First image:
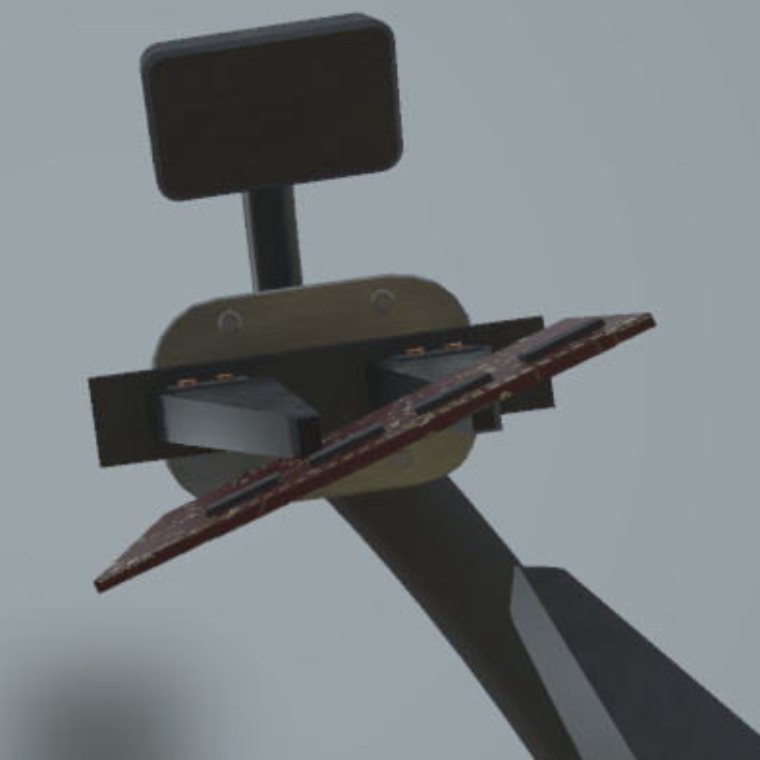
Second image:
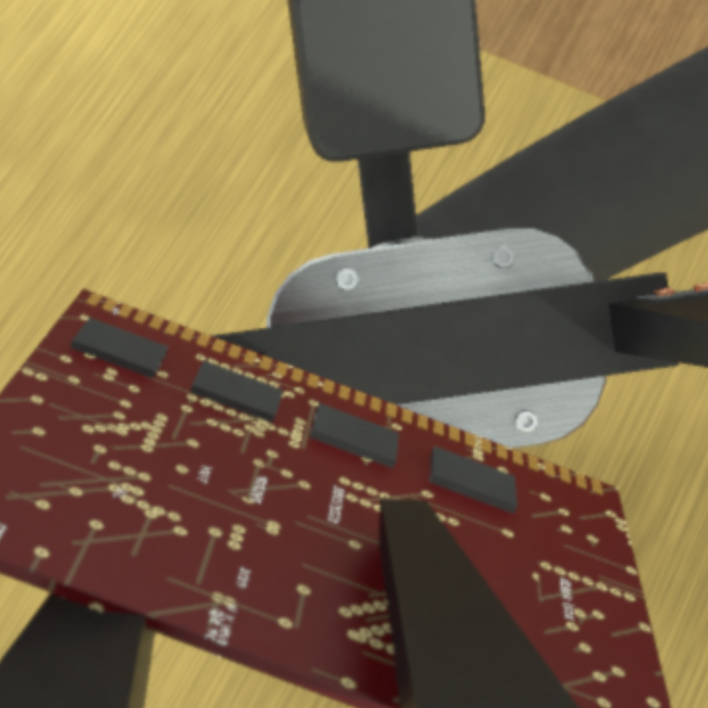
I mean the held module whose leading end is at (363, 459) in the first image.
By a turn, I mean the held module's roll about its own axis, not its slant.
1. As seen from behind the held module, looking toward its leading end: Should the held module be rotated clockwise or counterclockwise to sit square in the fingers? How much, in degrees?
counterclockwise, 19°

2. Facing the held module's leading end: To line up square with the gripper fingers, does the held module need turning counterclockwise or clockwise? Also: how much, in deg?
clockwise, 19°
